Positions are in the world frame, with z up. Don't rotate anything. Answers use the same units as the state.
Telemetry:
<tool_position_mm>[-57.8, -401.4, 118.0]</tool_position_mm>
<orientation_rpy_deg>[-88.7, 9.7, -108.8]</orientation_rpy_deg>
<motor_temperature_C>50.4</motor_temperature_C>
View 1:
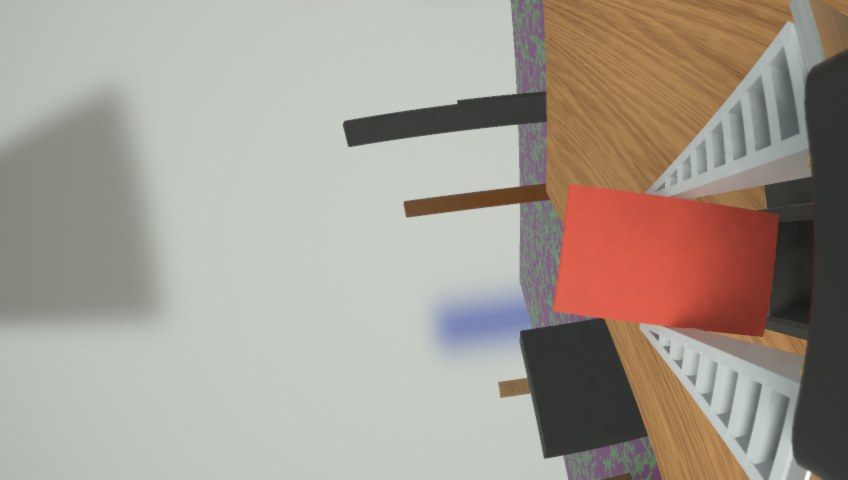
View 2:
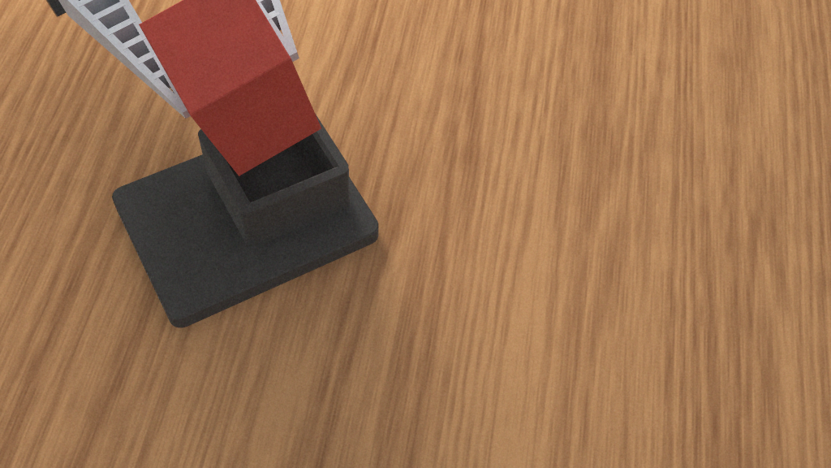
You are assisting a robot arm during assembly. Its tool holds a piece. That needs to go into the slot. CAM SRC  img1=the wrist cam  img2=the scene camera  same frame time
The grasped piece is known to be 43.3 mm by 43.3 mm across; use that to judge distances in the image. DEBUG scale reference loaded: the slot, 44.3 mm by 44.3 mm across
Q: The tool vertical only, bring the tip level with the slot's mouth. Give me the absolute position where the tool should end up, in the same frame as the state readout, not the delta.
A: [-57.8, -401.4, 88.1]
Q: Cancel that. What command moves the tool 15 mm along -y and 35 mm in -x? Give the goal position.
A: [-92.8, -416.4, 118.0]
